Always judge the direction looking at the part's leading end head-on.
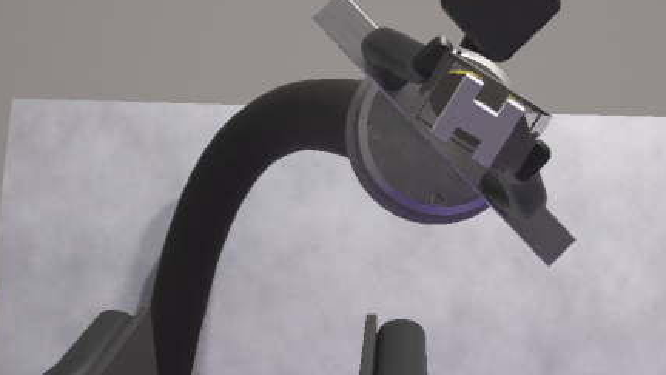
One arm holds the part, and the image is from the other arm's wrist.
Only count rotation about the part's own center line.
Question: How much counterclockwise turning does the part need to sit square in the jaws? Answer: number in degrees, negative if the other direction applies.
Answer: -15
